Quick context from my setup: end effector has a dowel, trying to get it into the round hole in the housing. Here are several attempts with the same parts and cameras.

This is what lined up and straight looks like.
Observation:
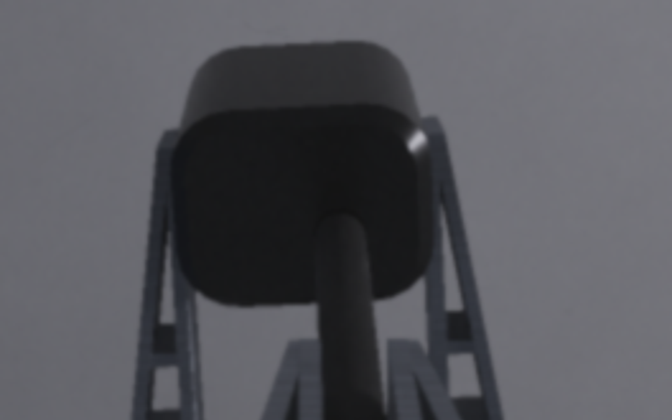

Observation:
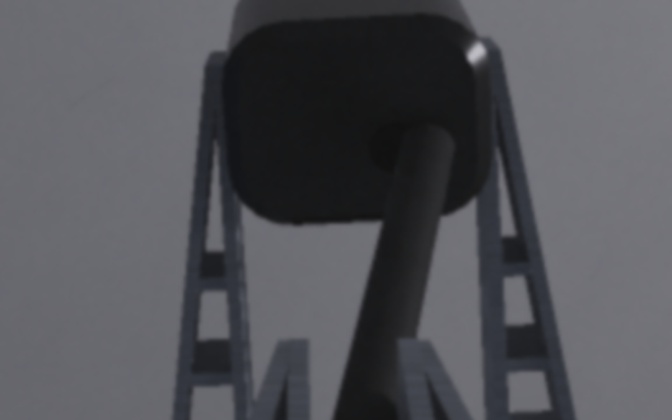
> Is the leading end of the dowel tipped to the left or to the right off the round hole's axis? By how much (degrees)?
right, 16°
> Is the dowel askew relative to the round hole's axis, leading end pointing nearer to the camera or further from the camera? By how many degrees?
nearer, 14°
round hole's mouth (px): (396, 148)

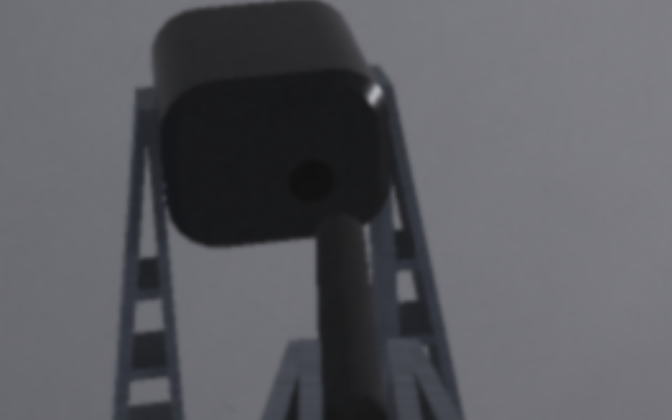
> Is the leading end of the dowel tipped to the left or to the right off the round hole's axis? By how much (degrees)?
right, 6°
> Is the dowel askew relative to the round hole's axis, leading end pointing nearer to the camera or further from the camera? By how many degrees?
further, 9°
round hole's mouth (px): (311, 181)

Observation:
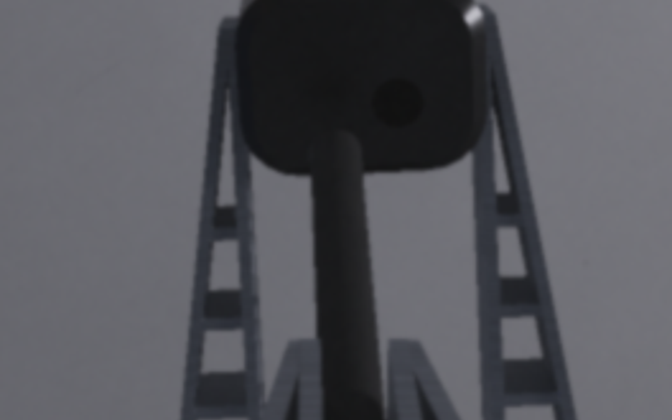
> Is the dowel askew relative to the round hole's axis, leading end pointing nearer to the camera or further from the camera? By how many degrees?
nearer, 16°
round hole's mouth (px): (397, 103)

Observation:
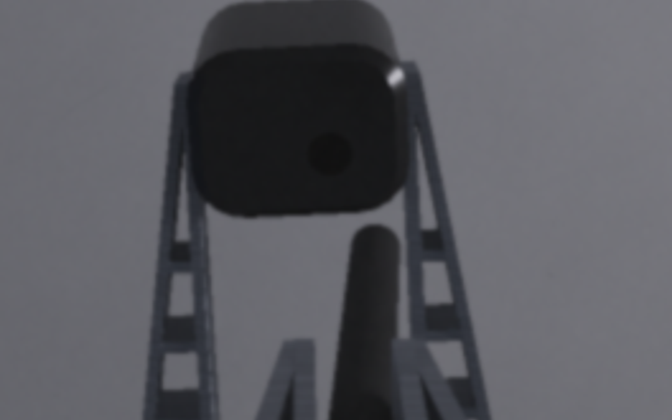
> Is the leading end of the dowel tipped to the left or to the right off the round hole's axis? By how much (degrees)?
right, 5°
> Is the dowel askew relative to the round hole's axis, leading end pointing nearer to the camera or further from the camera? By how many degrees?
further, 2°
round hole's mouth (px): (329, 154)

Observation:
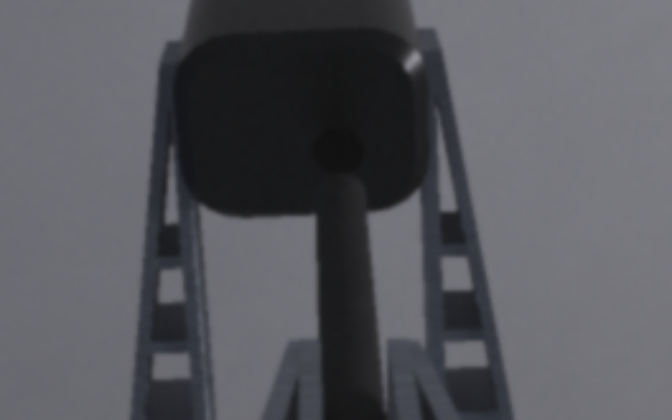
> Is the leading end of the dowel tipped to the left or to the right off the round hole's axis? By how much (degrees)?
0°
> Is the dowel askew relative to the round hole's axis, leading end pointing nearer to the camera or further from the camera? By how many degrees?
0°
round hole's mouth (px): (338, 151)

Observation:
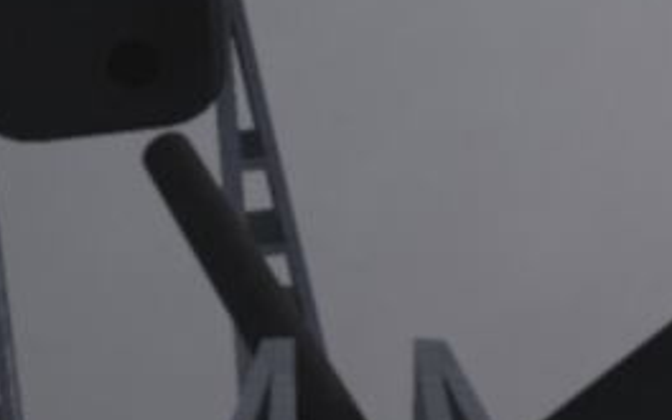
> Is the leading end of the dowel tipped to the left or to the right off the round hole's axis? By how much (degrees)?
left, 13°
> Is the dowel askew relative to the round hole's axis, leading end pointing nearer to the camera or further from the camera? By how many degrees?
nearer, 13°
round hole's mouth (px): (133, 64)

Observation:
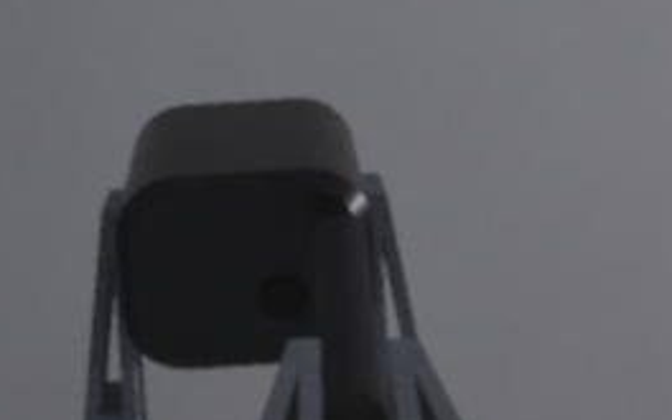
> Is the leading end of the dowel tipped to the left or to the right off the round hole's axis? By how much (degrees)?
right, 2°
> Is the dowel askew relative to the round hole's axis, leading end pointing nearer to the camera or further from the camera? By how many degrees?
0°
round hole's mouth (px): (283, 296)
